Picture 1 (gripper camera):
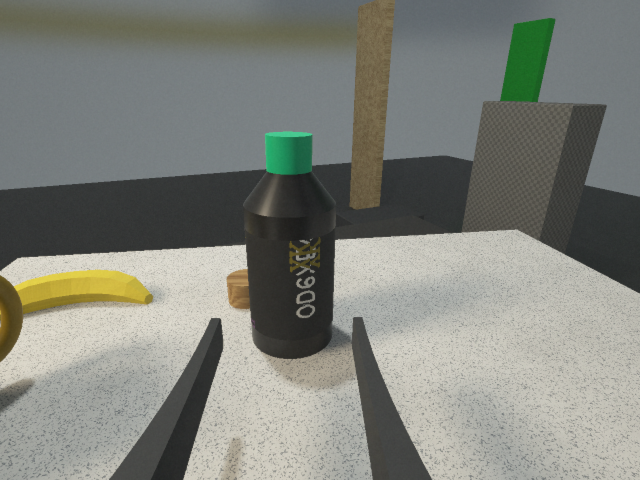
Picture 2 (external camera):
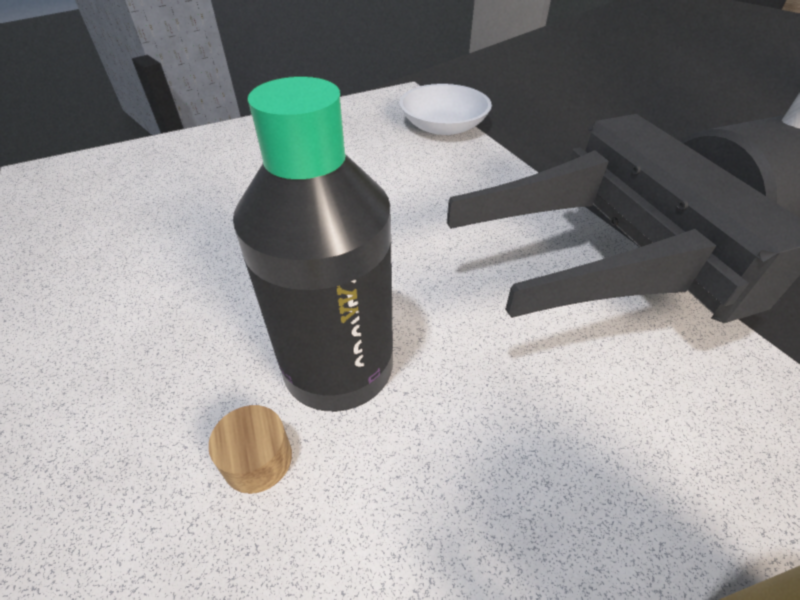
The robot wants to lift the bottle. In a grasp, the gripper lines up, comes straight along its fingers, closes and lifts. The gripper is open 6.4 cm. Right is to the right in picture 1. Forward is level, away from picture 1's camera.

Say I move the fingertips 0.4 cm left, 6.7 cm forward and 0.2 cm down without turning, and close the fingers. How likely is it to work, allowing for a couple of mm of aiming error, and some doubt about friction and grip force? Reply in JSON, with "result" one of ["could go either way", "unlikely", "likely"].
{"result": "likely"}

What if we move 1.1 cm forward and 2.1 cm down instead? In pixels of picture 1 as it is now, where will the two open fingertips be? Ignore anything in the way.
(230, 351) and (348, 350)

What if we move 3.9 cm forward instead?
(238, 292) and (347, 291)
